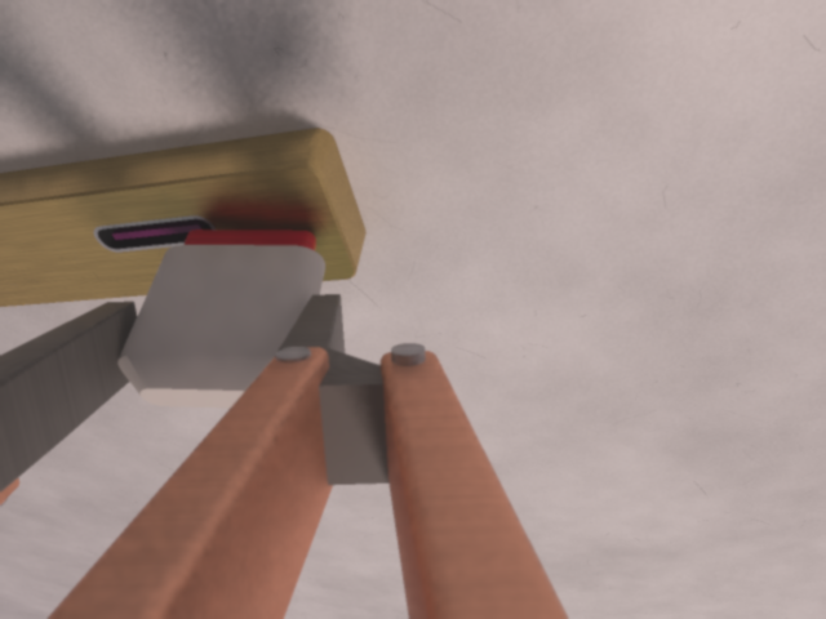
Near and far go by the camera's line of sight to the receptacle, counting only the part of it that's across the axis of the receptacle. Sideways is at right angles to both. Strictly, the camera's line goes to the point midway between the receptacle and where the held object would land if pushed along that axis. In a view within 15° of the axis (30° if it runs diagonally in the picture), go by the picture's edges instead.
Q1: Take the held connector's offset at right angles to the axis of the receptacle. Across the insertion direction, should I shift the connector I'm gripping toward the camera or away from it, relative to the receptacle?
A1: I should shift it away from the camera.

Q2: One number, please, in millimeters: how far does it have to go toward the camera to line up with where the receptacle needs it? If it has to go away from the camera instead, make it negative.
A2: -16 mm

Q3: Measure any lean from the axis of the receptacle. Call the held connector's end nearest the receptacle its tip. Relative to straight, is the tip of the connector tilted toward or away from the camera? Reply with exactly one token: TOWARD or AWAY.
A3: TOWARD

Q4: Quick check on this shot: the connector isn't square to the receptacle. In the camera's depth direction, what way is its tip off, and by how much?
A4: Toward the camera, 1.8°

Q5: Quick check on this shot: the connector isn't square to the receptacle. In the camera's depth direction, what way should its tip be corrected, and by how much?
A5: Away from the camera, 1.8°

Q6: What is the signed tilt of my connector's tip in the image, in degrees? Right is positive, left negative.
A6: -4.9°

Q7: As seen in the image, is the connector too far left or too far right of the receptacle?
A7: Too far right

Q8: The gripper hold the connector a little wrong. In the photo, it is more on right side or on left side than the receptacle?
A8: Right side

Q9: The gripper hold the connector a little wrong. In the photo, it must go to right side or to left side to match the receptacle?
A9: Left side

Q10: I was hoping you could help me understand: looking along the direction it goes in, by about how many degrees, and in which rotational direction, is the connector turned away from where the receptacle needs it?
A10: 10.0° clockwise
